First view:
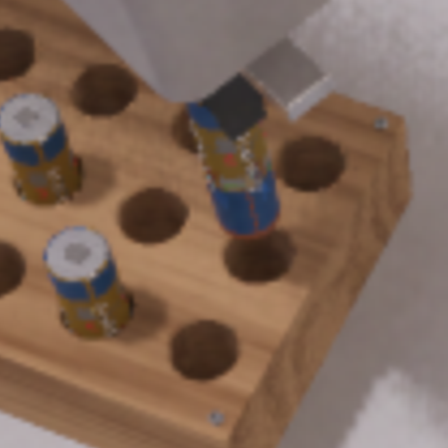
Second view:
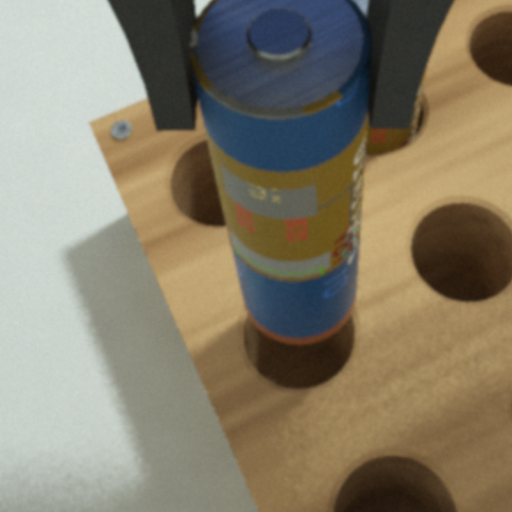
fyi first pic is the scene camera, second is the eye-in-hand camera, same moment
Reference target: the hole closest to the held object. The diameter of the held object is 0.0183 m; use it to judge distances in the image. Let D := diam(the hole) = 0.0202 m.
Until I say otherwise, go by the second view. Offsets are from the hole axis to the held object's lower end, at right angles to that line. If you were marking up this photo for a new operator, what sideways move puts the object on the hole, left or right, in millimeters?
Left, 0.7 mm
